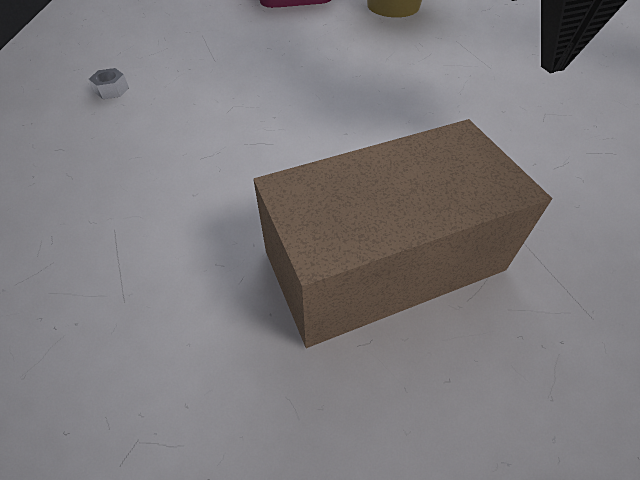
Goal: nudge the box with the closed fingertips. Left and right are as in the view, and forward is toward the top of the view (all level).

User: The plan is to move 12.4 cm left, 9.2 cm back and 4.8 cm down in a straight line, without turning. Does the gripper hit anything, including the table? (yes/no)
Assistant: yes
